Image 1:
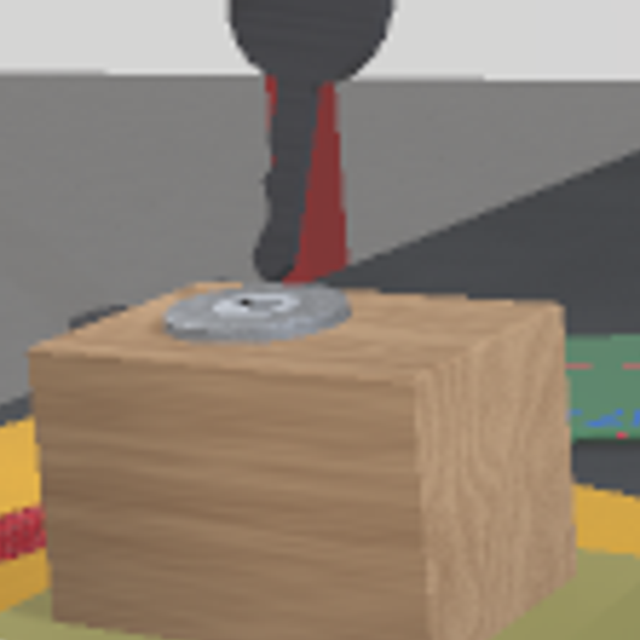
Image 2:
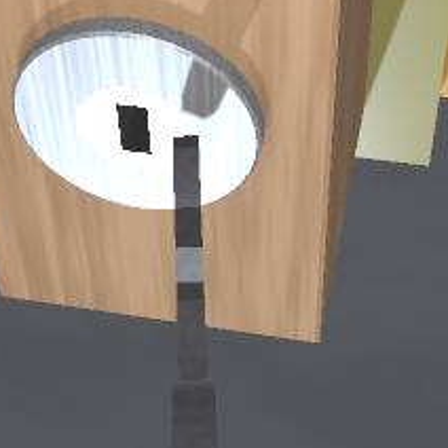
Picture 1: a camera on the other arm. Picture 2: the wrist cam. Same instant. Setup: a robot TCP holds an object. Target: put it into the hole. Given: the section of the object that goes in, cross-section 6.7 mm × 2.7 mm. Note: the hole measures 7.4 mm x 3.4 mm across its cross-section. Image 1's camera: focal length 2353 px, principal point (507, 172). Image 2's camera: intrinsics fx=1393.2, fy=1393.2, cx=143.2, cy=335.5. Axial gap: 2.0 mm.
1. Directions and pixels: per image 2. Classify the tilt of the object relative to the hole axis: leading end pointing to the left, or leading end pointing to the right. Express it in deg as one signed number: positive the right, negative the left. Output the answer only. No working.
-14.2

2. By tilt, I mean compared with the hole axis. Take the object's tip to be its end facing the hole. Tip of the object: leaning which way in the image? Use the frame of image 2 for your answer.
Left

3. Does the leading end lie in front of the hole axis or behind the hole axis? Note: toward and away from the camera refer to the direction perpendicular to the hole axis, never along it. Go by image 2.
In front

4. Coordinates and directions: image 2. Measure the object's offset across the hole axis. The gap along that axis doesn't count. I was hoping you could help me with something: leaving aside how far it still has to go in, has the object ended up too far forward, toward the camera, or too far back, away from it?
forward

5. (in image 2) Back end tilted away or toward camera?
away

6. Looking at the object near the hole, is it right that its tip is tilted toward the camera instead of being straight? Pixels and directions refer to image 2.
Yes
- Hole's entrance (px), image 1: (256, 304)
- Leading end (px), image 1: (270, 281)
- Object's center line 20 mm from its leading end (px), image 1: (289, 148)
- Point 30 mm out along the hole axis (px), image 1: (239, 102)
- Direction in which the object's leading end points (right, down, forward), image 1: [-0.14, 0.99, 0.02]
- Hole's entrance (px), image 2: (134, 129)
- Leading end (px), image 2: (185, 141)
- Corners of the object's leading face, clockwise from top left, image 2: (172, 136), (198, 135), (198, 146), (172, 147)
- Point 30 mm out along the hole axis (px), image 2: (62, 360)
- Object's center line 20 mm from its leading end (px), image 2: (190, 308)
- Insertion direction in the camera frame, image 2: [0.22, -0.82, 0.53]
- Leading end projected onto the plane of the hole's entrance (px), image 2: (189, 127)
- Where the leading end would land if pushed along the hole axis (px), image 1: (271, 294)
